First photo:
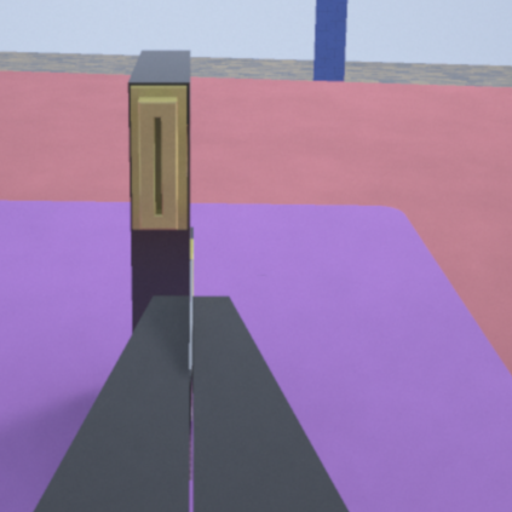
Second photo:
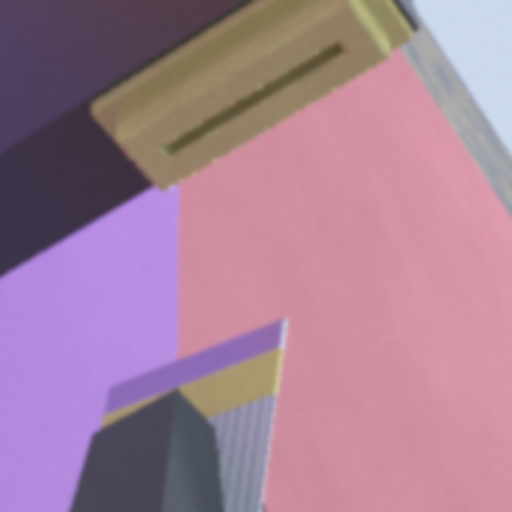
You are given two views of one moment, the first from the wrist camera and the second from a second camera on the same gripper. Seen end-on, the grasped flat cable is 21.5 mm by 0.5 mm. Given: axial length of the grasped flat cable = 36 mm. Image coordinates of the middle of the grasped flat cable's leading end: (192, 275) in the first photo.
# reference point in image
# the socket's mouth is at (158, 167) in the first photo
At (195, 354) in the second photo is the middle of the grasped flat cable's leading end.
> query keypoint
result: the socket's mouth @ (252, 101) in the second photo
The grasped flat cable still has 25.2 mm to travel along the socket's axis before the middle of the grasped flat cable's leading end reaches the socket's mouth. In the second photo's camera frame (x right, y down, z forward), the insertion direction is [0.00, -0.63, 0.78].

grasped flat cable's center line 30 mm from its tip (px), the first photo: (190, 397)
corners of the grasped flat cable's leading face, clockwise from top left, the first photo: (190, 228), (193, 228), (193, 318), (191, 318)
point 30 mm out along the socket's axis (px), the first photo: (150, 218)
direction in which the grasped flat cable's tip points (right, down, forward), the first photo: [0.01, -0.37, 0.93]
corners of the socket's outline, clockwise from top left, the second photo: (161, 149), (338, 42), (346, 52), (169, 158)
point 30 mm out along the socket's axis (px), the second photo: (268, 275)
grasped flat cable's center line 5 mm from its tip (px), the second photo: (189, 391)
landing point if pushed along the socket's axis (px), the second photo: (190, 207)
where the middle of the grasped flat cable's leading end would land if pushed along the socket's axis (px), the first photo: (192, 223)

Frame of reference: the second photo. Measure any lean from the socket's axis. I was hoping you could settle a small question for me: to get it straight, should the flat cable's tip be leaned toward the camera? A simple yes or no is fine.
No

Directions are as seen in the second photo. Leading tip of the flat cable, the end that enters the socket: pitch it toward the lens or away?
Away

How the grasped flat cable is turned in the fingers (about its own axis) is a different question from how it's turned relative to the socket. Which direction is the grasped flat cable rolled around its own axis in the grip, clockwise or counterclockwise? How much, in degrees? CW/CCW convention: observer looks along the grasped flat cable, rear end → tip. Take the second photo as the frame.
0°

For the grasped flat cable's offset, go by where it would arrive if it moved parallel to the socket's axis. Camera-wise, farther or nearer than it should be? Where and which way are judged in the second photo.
Farther

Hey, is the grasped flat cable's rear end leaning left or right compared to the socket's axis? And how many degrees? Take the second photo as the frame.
left, 9°

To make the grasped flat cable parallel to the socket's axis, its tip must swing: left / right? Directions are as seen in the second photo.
left

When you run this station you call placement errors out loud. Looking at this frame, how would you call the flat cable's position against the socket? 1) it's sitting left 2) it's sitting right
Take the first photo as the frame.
2

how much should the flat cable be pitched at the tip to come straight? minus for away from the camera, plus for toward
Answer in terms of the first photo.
-10°
